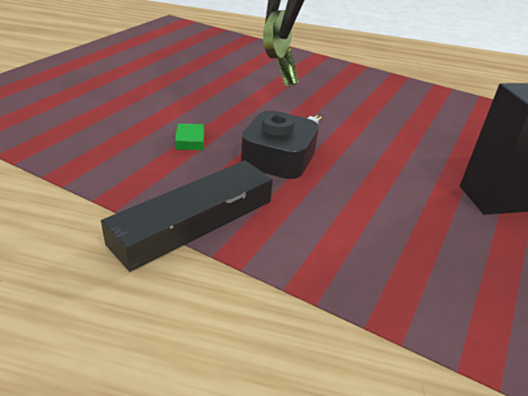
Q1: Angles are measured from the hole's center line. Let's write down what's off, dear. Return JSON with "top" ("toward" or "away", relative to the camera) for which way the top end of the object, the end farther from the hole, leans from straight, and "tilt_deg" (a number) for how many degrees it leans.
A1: {"top": "toward", "tilt_deg": 11}
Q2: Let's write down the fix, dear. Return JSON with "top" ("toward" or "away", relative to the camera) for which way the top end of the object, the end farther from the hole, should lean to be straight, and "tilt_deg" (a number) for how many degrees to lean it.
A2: {"top": "away", "tilt_deg": 11}
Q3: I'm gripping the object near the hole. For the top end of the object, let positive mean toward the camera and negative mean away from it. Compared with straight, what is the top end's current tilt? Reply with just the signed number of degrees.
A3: 11
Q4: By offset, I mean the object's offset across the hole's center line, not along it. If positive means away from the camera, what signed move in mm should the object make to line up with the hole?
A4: +5.3 mm
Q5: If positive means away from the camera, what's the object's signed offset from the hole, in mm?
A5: -5.3 mm
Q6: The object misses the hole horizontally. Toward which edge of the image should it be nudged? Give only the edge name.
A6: left
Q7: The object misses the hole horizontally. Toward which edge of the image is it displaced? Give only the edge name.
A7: right
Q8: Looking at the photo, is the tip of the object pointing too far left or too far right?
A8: It's pointing too far right.
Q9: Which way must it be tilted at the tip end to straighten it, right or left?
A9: left
